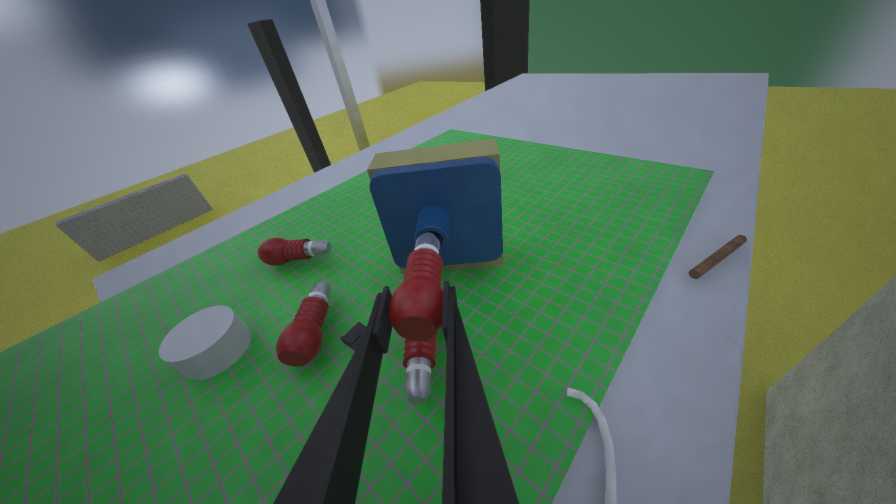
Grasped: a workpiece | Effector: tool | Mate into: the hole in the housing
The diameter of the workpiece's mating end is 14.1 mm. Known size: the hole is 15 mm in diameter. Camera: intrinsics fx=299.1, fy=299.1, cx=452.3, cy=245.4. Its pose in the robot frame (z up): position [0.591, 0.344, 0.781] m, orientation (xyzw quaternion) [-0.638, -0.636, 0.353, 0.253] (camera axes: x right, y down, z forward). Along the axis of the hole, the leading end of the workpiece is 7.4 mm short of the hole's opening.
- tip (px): (428, 238)
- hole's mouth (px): (431, 240)
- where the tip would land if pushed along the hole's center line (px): (429, 231)

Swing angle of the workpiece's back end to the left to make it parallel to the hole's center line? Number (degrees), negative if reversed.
-1.1

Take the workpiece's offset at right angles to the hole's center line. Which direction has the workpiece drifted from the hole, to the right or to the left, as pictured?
It has drifted to the left.

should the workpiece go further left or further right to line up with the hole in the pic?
further right

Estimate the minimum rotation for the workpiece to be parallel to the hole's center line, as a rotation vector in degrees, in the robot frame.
[0, 0, 1]

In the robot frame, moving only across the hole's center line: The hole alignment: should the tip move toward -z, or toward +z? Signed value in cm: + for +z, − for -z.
-0.8

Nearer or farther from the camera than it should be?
nearer

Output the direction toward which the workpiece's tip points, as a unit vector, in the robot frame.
[-1.00, -0.03, 0.00]
